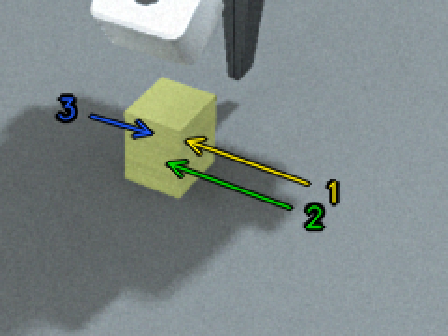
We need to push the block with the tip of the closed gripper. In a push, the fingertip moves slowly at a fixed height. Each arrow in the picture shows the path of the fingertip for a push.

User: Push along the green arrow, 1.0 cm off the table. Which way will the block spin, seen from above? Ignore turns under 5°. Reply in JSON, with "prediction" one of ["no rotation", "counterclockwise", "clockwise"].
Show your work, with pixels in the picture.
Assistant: The push goes from (290, 208) to (169, 163).
In the picture, it goes mostly left.
The center of mass is at (170, 137). Projected to the push's height, it's at (170, 149).
The push's line passes below the center of mass.
Pushing left, below the center of mass, turns it clockwise.
Answer: {"prediction": "clockwise"}
